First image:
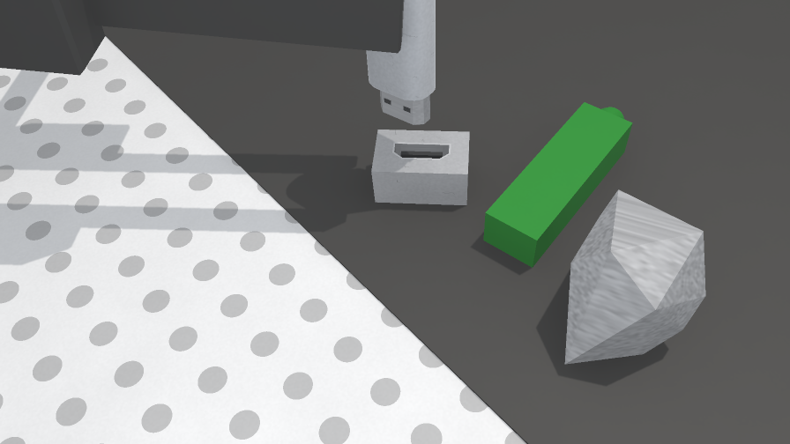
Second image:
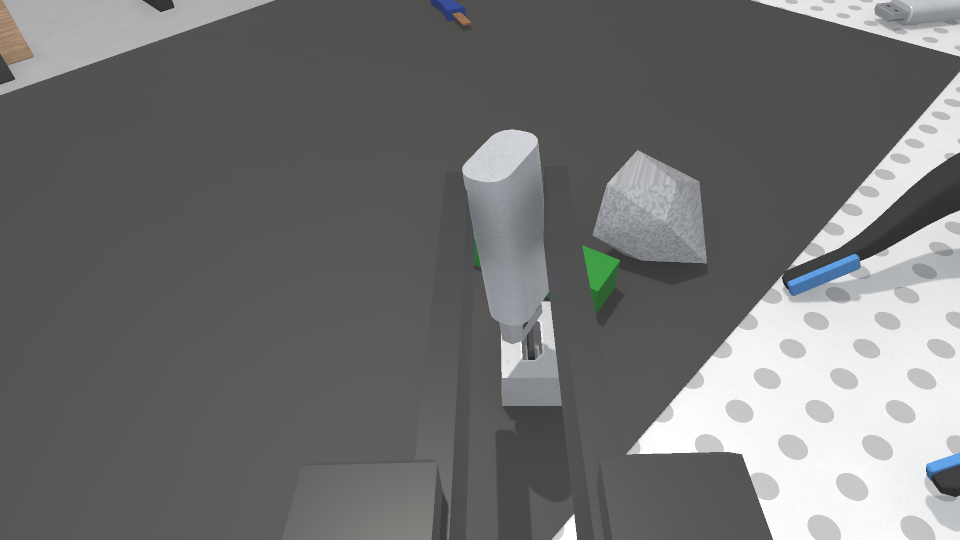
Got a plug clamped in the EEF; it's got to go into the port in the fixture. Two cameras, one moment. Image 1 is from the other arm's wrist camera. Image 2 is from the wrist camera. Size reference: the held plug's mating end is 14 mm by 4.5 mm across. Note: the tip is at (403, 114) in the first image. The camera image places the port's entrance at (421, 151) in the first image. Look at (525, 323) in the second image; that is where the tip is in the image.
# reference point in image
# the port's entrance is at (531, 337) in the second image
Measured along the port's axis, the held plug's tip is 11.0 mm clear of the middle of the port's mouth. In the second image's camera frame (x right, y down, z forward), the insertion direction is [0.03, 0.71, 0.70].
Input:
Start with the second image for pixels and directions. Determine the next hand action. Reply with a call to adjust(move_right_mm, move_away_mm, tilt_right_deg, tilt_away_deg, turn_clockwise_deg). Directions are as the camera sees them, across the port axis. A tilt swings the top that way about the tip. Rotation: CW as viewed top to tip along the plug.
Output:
adjust(1.7, 4.8, 7, 0, -32)
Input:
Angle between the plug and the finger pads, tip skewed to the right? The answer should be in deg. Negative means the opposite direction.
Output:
5
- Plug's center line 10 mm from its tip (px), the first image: (401, 81)
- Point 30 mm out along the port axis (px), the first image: (417, 61)
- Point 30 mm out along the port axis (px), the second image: (535, 254)
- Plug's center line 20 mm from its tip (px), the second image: (516, 265)
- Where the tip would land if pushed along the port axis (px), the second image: (523, 351)
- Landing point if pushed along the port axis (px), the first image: (405, 145)
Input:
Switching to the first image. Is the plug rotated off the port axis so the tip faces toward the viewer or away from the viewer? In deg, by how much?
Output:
Toward, 7°
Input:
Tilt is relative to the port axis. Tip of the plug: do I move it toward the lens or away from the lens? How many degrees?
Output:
Away from the lens, 7°
